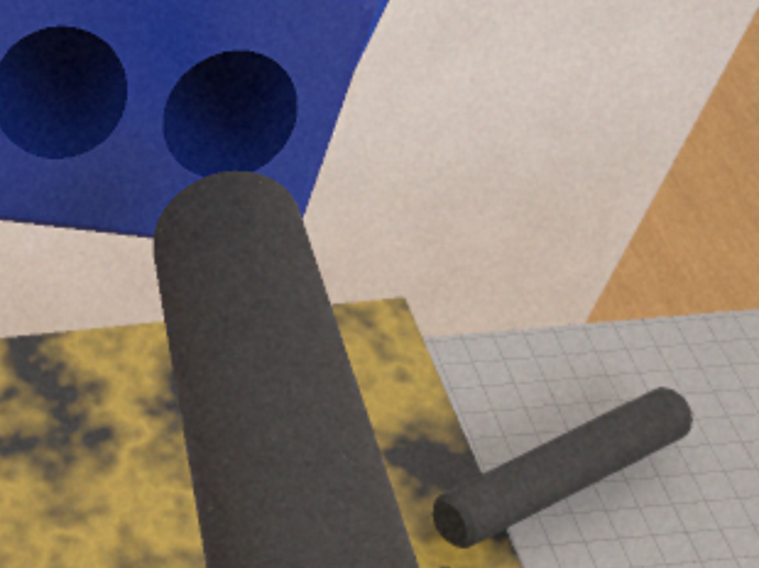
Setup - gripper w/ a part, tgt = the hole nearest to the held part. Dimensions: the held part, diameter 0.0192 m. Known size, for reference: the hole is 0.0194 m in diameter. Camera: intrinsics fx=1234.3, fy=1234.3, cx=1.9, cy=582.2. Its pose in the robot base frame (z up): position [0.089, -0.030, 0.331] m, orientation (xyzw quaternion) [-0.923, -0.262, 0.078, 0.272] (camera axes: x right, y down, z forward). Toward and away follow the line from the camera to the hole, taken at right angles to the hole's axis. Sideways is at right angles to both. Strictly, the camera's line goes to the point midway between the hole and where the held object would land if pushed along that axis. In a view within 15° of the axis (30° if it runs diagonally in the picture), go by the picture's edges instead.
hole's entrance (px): [229, 117]
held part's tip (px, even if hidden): [225, 231]
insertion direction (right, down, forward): [-0.01, -0.73, 0.69]
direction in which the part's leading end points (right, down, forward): [-0.01, -0.73, 0.69]
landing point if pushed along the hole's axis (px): [199, 131]
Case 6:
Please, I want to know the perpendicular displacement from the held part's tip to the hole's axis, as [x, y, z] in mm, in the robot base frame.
[3.2, 2.5, 2.1]
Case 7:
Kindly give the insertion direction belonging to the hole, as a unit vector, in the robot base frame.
[-0.53, 0.83, -0.18]
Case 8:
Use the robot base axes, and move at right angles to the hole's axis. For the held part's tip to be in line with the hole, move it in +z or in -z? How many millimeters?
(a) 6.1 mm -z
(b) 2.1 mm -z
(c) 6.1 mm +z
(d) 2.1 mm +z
d
